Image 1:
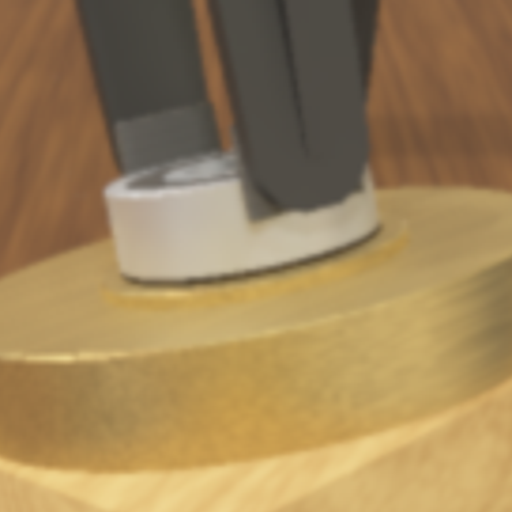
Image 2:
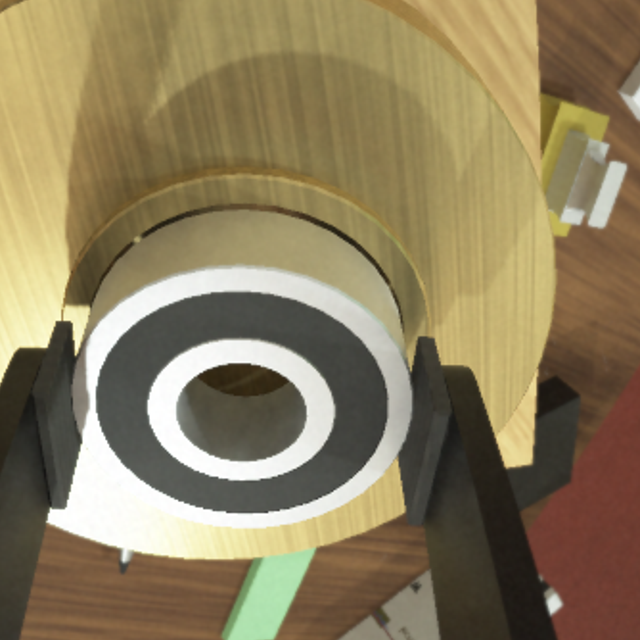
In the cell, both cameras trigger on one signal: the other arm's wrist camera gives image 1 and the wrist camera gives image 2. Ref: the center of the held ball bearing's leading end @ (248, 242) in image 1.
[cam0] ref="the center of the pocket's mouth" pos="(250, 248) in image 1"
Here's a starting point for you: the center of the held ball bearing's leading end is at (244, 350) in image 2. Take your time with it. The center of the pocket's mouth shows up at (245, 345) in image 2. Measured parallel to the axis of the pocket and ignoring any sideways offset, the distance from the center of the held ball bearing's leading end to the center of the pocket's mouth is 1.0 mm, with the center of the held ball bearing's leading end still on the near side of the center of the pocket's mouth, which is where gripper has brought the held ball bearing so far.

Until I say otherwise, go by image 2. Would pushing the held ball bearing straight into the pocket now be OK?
Yes. It's lined up and straight, so push it straight in.
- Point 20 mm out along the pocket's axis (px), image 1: (227, 133)
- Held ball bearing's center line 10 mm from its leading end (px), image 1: (237, 185)
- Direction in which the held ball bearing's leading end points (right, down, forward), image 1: [0.20, 0.98, 0.08]
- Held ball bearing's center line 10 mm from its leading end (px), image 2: (242, 396)
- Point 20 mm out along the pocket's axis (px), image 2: (240, 442)
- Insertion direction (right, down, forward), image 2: [0.03, -0.54, 0.84]
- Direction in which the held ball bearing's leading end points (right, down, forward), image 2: [0.04, -0.54, 0.84]
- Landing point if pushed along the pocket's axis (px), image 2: (244, 346)
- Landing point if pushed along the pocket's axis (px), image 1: (249, 248)
